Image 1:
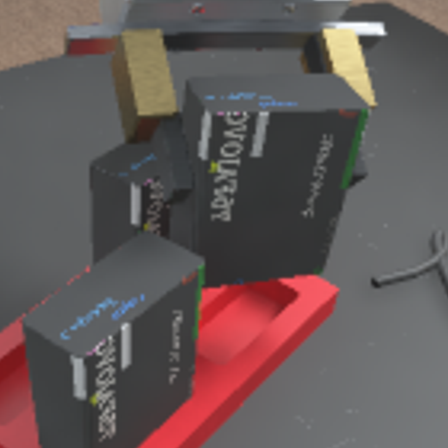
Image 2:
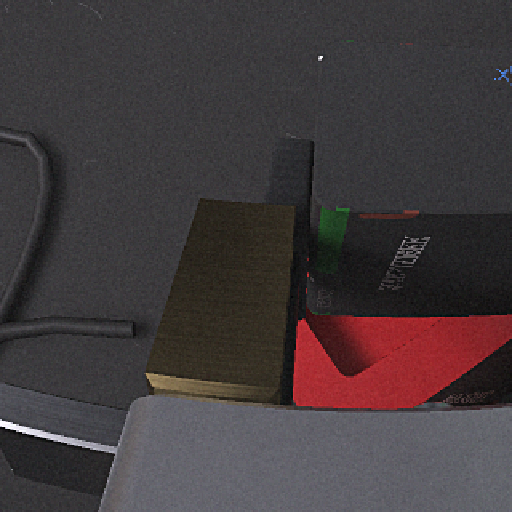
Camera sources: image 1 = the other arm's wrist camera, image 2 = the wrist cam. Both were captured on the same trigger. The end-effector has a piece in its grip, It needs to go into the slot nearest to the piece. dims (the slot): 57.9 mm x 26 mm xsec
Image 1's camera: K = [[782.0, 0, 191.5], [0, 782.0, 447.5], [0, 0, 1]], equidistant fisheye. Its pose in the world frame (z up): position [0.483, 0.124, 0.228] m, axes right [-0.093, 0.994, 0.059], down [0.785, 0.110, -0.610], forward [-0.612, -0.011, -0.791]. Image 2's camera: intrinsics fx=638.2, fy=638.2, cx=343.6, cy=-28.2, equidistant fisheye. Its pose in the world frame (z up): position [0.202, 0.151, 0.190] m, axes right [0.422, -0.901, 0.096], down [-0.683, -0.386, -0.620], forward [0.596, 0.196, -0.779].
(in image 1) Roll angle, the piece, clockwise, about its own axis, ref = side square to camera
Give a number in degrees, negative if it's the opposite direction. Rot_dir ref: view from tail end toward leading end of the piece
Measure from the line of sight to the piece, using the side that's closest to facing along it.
-28
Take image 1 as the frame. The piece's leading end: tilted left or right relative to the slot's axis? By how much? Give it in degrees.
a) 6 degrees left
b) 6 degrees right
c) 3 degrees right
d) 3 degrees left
d
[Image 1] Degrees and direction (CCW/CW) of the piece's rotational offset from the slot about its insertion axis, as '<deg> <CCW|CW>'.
35 CW
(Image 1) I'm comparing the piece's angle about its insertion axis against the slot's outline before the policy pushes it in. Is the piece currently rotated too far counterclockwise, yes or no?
No.
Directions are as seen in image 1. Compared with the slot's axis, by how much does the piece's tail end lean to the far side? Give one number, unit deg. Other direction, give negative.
-1
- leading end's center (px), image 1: (245, 261)
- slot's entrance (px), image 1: (238, 313)
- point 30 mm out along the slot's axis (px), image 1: (246, 256)
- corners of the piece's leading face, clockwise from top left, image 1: (164, 248), (300, 233), (326, 274), (184, 292)
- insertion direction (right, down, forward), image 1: [-0.06, 0.61, 0.79]
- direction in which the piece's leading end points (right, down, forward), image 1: [-0.10, 0.59, 0.80]
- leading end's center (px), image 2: (430, 265)
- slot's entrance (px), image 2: (408, 286)
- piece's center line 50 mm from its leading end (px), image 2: (485, 189)
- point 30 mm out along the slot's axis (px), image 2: (433, 263)
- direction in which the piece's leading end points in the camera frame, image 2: [-0.06, 0.65, 0.75]
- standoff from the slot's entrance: 27.6 mm
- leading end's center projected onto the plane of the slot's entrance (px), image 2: (408, 286)
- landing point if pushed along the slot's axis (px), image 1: (238, 313)
